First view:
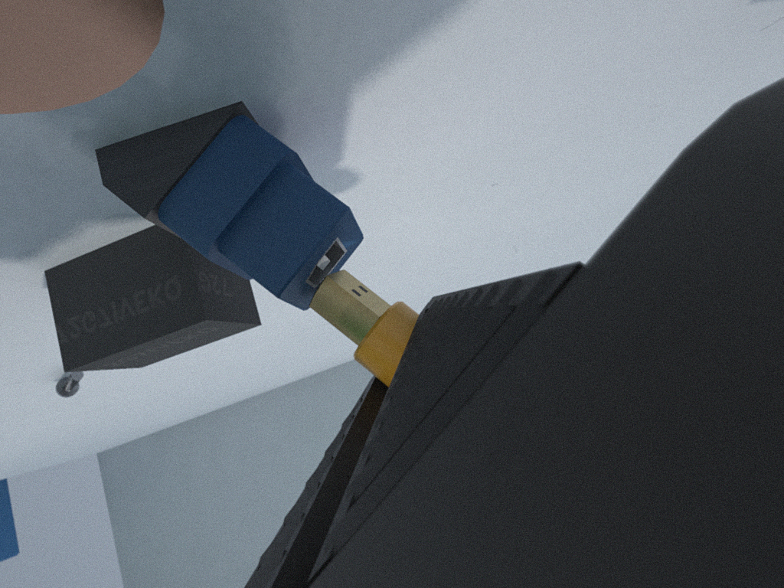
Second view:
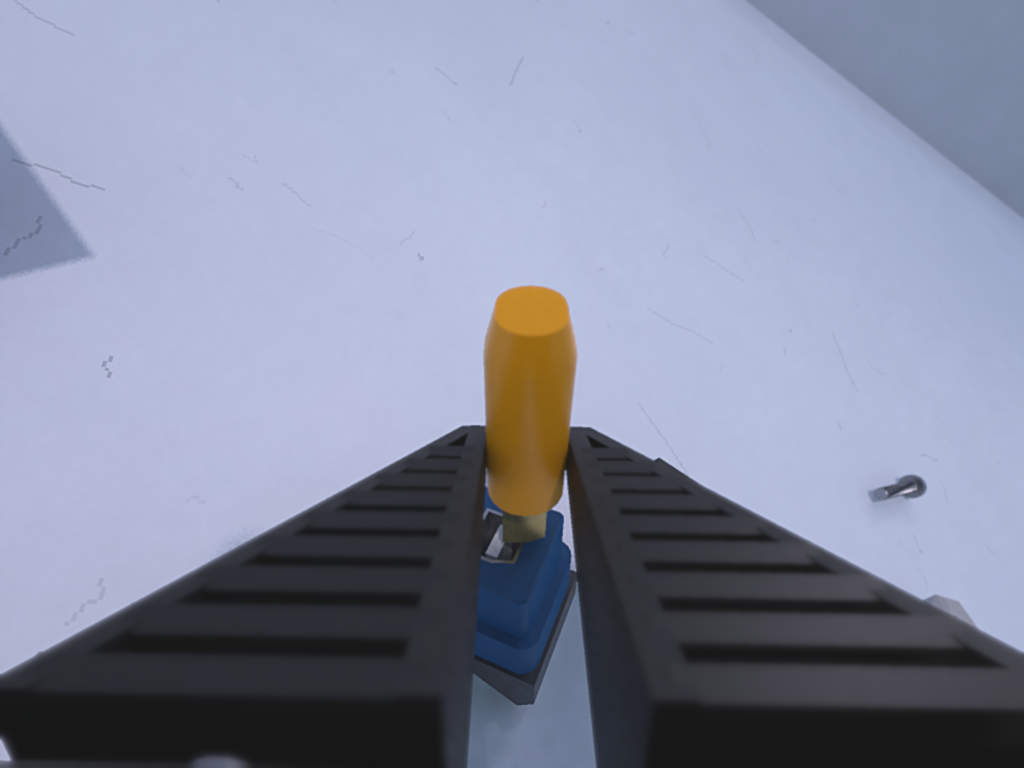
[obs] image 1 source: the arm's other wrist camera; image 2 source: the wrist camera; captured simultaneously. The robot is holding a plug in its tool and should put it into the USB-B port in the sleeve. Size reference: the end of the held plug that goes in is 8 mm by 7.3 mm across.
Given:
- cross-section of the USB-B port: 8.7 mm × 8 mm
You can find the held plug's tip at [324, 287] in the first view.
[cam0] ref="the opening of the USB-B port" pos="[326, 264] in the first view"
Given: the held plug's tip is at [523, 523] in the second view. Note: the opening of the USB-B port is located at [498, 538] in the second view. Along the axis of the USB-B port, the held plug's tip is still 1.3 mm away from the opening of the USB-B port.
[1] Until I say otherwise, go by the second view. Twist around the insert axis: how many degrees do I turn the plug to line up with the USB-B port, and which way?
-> 23.0°, clockwise
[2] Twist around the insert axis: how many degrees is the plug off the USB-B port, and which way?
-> 23.0°, counterclockwise
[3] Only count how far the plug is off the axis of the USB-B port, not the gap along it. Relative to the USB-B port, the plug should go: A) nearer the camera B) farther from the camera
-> A
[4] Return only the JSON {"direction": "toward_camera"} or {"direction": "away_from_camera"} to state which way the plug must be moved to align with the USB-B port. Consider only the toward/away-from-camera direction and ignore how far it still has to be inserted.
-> {"direction": "toward_camera"}
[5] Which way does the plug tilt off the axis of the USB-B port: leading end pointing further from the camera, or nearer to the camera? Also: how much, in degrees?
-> Nearer, 1.8°
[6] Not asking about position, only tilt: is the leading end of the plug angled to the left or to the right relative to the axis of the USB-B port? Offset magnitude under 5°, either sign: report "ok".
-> ok
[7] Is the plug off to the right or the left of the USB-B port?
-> It's off to the right.
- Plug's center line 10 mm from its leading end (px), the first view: [367, 321]
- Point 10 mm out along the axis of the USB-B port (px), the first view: [370, 298]
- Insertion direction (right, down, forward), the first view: [-0.79, -0.60, 0.15]
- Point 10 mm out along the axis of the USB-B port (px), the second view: [496, 504]
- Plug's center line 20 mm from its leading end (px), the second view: [526, 447]
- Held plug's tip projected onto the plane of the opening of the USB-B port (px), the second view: [523, 528]
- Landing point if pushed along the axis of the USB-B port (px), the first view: [319, 283]
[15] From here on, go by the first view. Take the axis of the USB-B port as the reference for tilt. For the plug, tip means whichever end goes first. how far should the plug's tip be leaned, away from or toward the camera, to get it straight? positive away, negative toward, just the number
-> +2.2°
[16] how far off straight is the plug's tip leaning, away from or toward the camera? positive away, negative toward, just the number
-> -2.2°
